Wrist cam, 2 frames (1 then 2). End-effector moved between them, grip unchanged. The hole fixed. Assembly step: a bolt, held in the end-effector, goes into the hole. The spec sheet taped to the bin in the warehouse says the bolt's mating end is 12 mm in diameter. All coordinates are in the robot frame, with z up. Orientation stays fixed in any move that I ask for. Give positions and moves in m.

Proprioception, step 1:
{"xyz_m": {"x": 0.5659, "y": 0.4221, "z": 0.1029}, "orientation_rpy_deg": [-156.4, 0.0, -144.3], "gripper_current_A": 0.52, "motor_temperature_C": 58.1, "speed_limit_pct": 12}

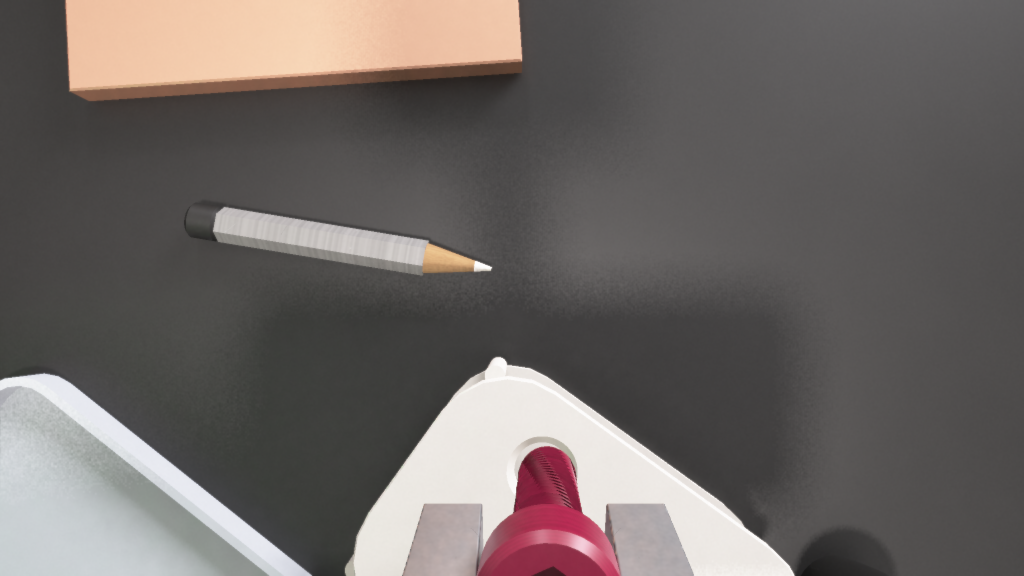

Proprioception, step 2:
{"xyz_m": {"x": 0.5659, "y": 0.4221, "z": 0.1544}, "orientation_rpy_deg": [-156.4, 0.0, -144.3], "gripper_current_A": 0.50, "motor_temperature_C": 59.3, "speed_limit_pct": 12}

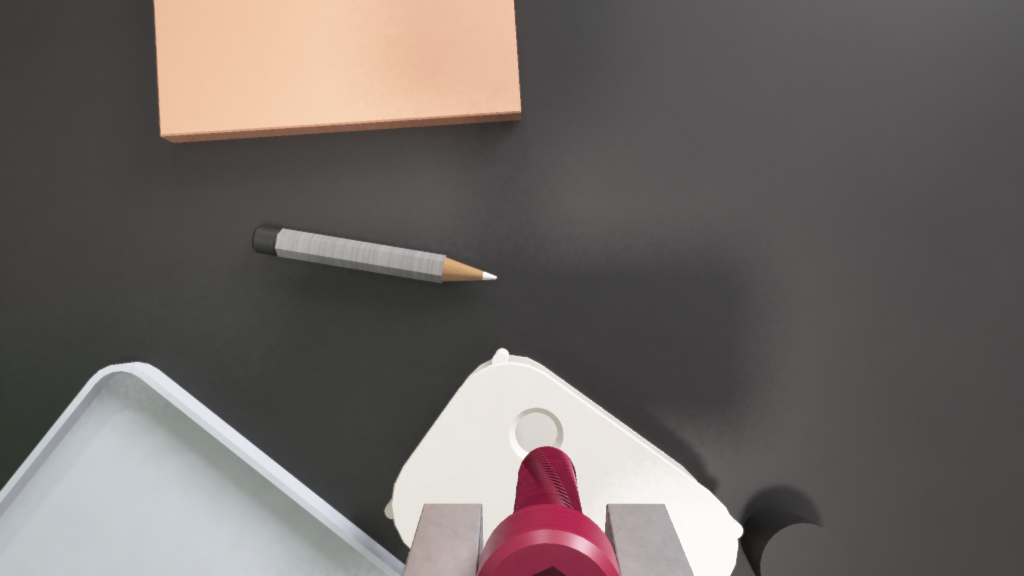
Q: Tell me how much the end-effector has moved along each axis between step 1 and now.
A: {"x": 0.0000, "y": 0.0000, "z": 0.0515}
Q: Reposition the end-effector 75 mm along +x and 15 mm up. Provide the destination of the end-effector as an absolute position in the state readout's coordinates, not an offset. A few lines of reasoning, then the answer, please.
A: Now at {"x": 0.5659, "y": 0.4221, "z": 0.1544}
Move by {"x": 0.0750, "y": 0.0000, "z": 0.0150}
x: 0.5659 + 0.0750 = 0.6409
y: 0.4221 + 0.0000 = 0.4221
z: 0.1544 + 0.0150 = 0.1694
Answer: {"x": 0.6409, "y": 0.4221, "z": 0.1694}
